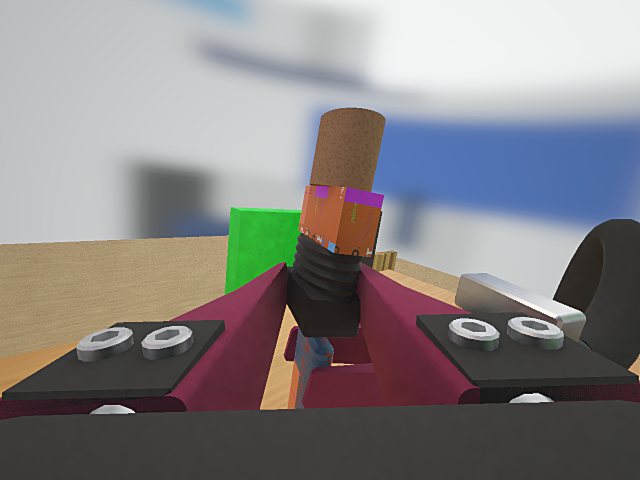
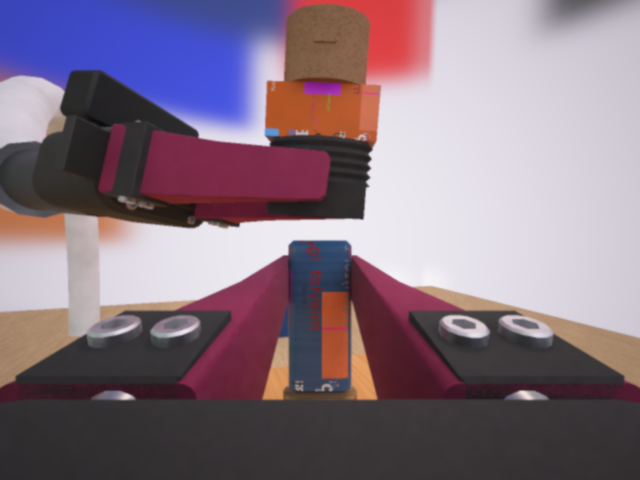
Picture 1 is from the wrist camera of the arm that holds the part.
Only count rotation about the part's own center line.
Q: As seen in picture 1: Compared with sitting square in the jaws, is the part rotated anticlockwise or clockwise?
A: Anticlockwise
